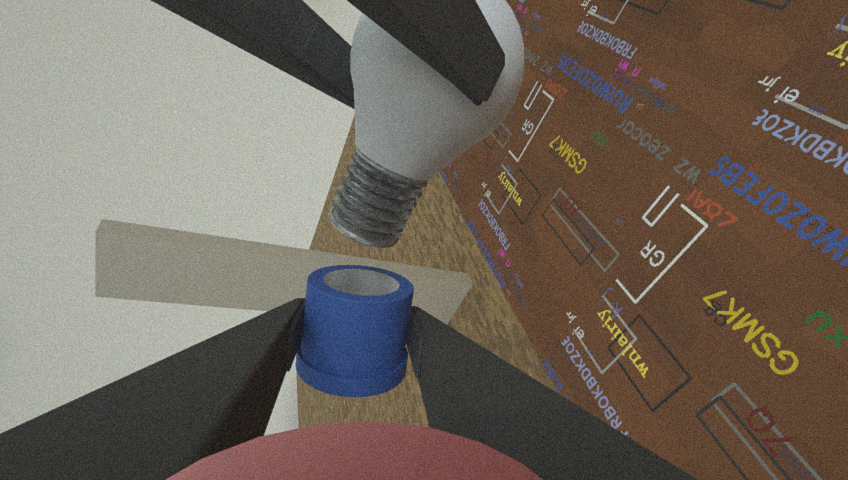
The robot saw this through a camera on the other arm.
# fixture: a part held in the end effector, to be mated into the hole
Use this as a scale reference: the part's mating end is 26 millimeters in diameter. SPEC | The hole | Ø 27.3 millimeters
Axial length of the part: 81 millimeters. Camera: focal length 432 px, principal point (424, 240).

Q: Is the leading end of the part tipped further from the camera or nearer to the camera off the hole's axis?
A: further
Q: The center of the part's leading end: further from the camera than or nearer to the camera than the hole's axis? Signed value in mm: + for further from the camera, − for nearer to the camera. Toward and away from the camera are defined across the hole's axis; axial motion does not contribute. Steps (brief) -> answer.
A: Leading end at (363, 228), hole at (361, 281)
Gap along the axis ≈ 20.8 mm
Pushed straight in, it lands at (356, 285)
Its miss has a component of 5.0 px nearer to the camera
Scale that way ≈ 0.97 px/mm
Offset = 5.0 / 0.97 = 5.2 mm
Answer: -5.2
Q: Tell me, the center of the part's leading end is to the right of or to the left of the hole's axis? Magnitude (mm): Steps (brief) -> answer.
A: Leading end at (363, 228), hole at (361, 281)
Gap along the axis ≈ 20.8 mm
Pushed straight in, it lands at (356, 285)
Its miss has a component of 4.9 px to the left
Scale that way ≈ 2.84 px/mm
Offset = 4.9 / 2.84 = 1.7 mm
Answer: left, 1.7 mm
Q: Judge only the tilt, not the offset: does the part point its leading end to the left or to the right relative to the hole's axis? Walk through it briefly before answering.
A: Leading end at (363, 228)
50 mm back along its center line: (427, 87)
If it were straight, that would be at (380, 72)
The difference has a component of 46.7 px to the right
At about 3.3 px/mm, that's 46.7 / 3.3 = 14.2 mm
Its back end leans asin(14.2 / 50) = 16° that way, so its leading end points to the left
Answer: left
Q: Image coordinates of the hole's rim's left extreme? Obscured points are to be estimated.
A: (323, 277)
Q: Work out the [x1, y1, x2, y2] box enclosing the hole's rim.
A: [323, 268, 399, 295]
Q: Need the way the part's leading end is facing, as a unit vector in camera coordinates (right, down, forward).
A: [-0.43, 0.82, 0.37]
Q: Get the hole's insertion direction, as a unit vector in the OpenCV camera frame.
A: [-0.14, 0.96, 0.23]
